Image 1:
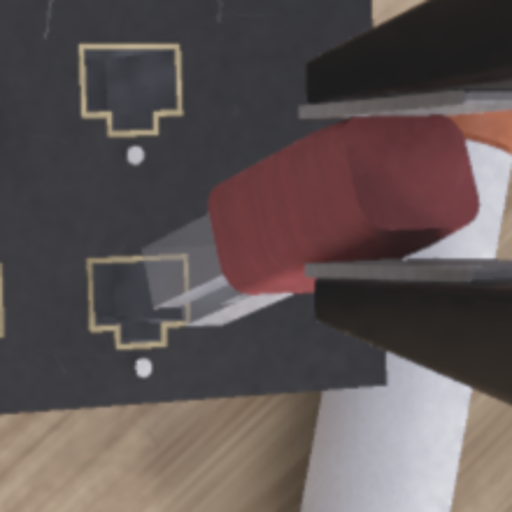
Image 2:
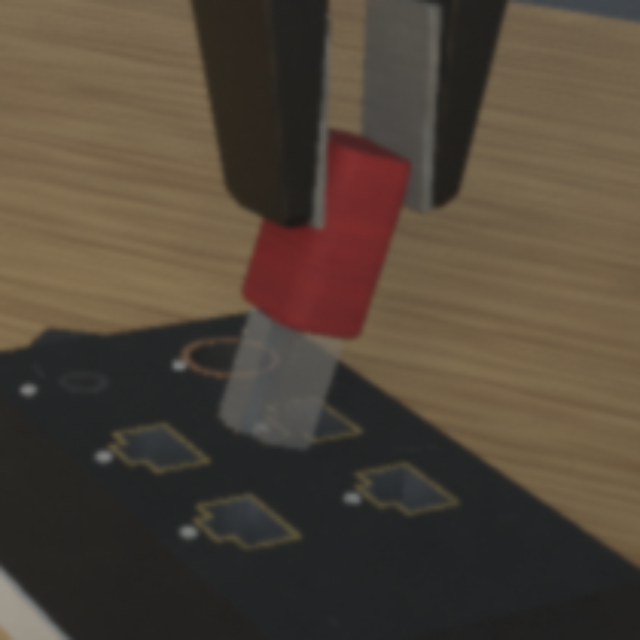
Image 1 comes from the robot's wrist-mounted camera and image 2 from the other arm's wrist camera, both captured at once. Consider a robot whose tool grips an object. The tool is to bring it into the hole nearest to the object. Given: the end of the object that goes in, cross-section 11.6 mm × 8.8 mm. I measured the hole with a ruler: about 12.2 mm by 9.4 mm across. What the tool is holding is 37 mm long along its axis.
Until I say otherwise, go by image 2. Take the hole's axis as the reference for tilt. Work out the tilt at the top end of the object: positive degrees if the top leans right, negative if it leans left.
+14°
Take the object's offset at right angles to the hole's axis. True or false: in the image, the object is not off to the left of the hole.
True
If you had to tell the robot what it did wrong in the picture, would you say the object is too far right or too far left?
I'd say it's too far right.
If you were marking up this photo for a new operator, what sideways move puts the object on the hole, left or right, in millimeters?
Left, 1.3 mm
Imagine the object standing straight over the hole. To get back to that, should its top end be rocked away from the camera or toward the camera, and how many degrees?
Toward the camera, 9 degrees.
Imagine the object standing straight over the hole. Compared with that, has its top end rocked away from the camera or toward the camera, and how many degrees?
Away from the camera, 9 degrees.
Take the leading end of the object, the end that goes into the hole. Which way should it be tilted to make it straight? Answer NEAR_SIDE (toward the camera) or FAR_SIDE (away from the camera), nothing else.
FAR_SIDE
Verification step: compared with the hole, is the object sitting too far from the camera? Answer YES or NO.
YES
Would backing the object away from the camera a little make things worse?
Yes
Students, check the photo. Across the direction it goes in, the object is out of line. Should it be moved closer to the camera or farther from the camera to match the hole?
Closer
